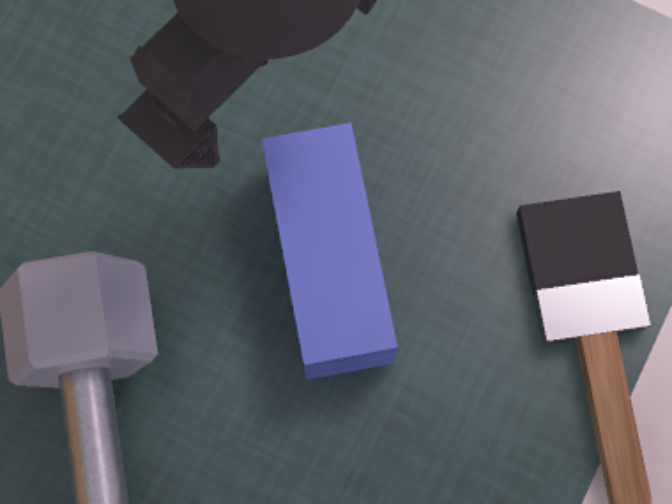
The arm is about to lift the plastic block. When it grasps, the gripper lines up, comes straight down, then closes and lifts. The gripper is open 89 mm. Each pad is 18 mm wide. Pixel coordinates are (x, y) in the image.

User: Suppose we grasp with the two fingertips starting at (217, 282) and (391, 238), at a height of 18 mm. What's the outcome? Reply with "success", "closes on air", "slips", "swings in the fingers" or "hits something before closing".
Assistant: success
